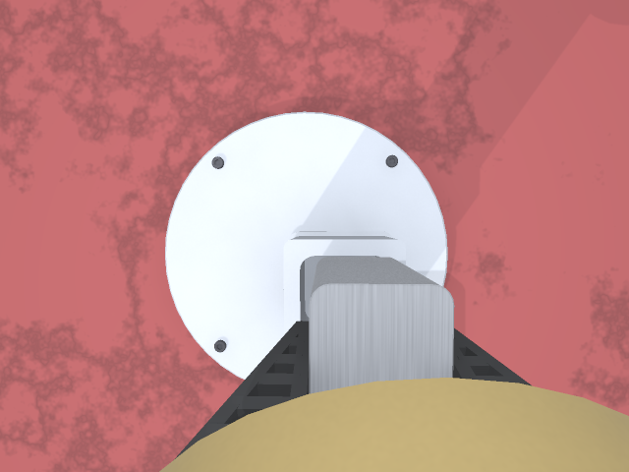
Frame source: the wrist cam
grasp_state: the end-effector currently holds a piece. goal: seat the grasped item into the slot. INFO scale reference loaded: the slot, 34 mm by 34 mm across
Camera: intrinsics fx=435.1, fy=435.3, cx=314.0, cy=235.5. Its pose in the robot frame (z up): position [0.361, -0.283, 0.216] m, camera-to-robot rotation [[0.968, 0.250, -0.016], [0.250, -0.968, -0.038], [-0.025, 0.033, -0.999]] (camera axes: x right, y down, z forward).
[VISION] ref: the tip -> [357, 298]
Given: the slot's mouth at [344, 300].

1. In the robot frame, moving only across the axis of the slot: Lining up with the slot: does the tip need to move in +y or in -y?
-y
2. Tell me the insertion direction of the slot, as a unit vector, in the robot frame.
[0.00, 0.00, -1.00]
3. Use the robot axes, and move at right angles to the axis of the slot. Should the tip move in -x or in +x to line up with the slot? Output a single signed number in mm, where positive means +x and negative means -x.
-5
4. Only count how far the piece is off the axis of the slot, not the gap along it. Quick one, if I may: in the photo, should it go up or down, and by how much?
Down, 1 mm
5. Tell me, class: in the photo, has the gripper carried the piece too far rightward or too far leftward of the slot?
It has carried it too far rightward.
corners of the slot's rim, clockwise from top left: [299, 255], [389, 255], [389, 344], [300, 344]
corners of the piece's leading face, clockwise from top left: [315, 256], [400, 256], [399, 340], [315, 339]
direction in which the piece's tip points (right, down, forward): [0.02, -0.04, 1.00]
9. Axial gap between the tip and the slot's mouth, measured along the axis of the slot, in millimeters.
Unclear from nearly end-on: roughly 0 to 4 mm. A look from the side would settle it.
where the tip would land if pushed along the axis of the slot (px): [357, 298]
